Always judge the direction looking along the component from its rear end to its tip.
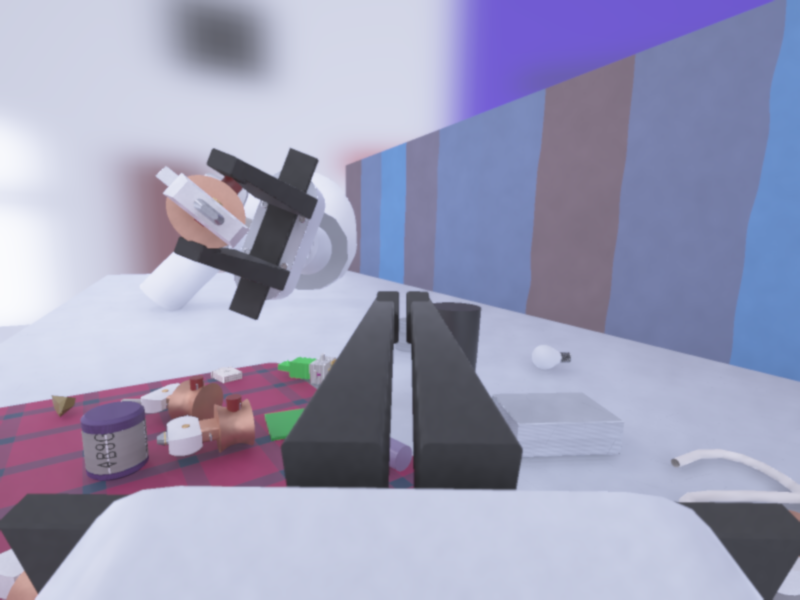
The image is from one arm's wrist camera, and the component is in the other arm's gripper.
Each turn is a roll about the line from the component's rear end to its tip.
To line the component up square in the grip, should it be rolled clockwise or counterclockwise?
clockwise
